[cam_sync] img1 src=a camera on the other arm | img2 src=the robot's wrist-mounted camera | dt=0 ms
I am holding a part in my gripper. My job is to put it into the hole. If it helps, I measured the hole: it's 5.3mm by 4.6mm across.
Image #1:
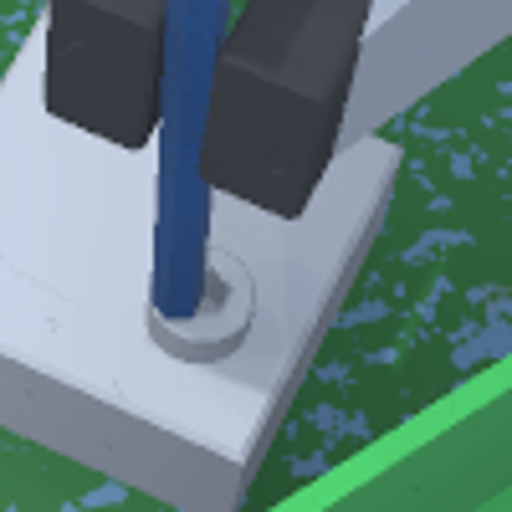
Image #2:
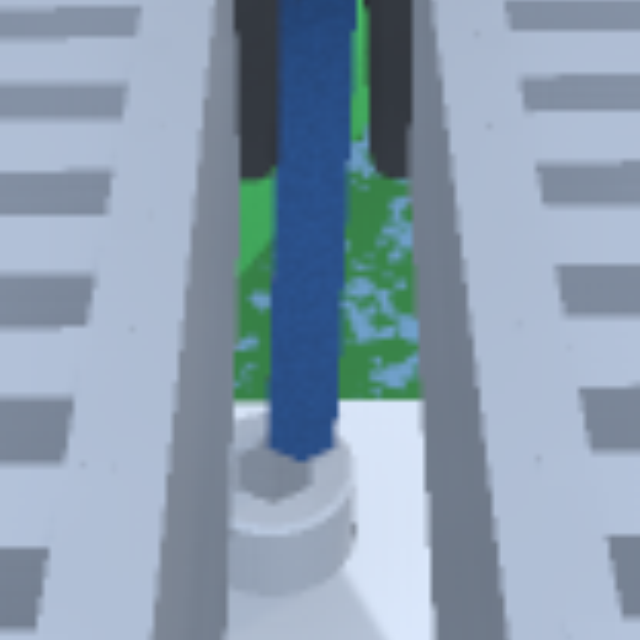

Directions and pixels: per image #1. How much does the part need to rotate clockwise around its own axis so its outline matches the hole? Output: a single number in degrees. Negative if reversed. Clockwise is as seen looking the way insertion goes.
0.0
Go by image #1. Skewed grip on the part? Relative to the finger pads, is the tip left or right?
right
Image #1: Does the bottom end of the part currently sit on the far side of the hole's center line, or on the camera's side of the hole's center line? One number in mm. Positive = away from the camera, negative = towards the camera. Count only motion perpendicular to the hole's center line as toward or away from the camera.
-1.6
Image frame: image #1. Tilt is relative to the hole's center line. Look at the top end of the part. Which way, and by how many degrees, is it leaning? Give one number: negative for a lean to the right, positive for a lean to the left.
+2.5°
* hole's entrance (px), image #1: (202, 291)
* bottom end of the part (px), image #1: (176, 301)
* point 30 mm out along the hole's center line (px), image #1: (234, 127)
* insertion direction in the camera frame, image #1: [0.01, 0.36, 0.93]
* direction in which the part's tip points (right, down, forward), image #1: [0.05, 0.37, 0.93]
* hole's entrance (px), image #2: (273, 466)
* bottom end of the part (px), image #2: (301, 437)
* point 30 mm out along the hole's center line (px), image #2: (263, 61)
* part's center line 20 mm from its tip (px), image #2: (311, 175)
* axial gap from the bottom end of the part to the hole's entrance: 0.2 mm
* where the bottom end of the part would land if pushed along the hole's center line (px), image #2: (301, 440)
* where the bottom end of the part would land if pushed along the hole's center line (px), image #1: (176, 302)
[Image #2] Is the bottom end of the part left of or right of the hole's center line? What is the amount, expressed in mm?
1.7 mm right
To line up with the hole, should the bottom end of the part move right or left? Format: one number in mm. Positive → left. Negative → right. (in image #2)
1.7
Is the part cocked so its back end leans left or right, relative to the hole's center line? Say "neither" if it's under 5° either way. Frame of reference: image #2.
neither
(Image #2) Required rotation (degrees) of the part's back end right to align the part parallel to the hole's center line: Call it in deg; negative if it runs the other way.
-2.5
